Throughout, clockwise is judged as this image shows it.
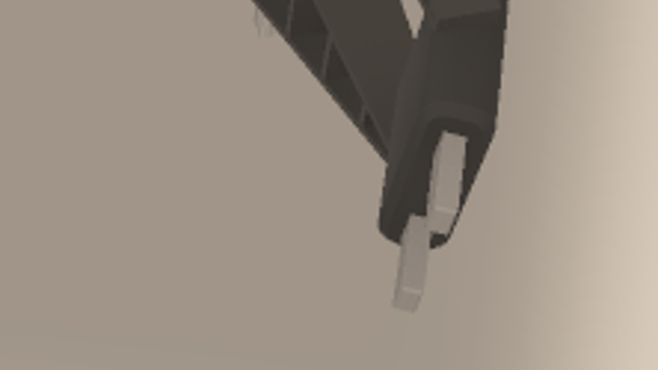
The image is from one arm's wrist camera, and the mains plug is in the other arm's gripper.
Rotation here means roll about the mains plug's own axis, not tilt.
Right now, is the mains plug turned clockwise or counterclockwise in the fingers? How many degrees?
Clockwise, 4°
